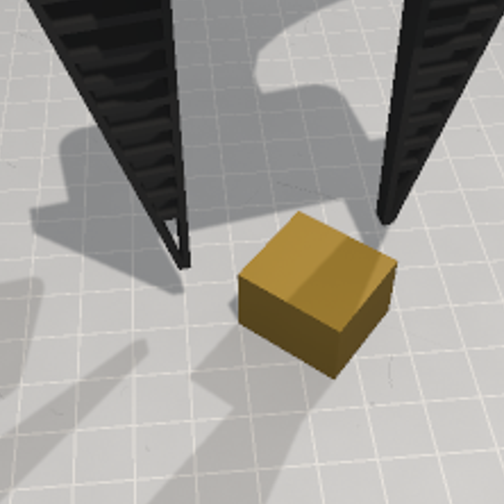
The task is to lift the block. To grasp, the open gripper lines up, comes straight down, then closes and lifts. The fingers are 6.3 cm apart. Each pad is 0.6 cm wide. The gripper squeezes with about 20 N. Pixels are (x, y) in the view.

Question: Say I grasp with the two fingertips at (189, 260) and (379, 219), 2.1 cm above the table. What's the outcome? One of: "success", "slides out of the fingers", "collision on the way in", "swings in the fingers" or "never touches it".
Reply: slides out of the fingers
